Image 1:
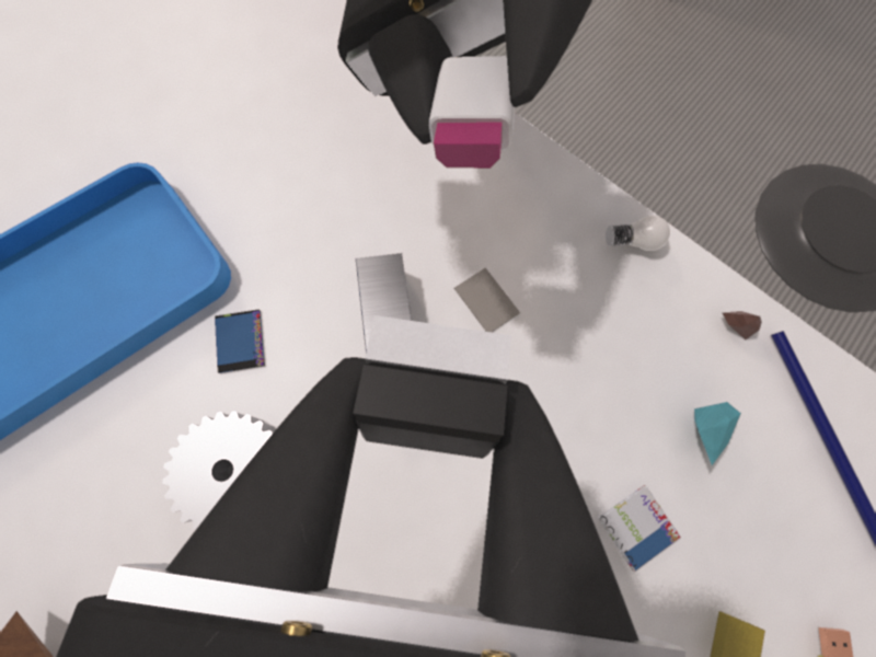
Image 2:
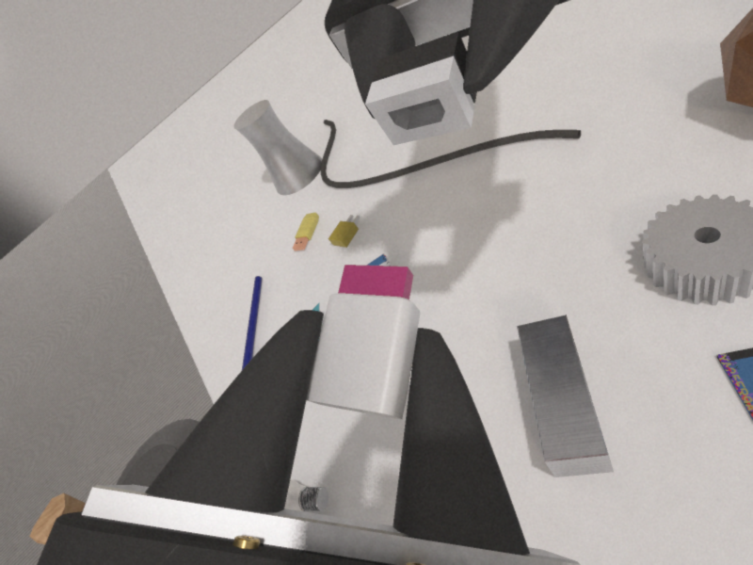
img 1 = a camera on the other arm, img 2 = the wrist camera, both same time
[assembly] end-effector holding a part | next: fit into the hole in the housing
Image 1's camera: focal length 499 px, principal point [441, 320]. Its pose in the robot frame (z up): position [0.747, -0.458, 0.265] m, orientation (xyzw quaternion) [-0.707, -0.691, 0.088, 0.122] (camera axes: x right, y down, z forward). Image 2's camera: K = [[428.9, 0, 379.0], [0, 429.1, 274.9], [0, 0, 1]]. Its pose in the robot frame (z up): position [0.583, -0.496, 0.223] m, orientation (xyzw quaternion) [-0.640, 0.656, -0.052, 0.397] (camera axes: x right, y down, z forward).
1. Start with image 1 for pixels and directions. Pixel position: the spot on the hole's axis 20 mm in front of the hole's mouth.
[450, 273]

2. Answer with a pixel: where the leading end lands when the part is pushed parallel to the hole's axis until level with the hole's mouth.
[439, 343]

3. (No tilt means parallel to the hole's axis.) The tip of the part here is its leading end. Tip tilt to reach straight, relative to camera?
3.5° away from the camera.

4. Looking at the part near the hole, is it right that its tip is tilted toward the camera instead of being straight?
Yes

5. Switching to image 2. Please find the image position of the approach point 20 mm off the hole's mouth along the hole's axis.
[407, 161]

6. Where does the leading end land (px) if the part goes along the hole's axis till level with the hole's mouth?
[418, 116]

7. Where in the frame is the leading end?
[381, 271]

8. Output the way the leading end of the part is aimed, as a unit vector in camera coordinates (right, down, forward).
[0.19, -0.92, 0.35]

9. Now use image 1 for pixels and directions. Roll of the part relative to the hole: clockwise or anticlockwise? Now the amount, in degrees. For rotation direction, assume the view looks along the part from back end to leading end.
10.4° clockwise

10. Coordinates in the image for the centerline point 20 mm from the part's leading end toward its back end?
[473, 112]

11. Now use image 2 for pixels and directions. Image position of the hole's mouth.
[418, 116]

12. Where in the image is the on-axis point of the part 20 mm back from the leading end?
[367, 338]

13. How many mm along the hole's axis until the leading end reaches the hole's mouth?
60.7 mm

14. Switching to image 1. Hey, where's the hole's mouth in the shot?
[440, 343]

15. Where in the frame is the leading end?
[467, 156]

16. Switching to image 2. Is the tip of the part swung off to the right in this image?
No.

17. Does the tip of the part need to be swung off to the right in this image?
Yes.
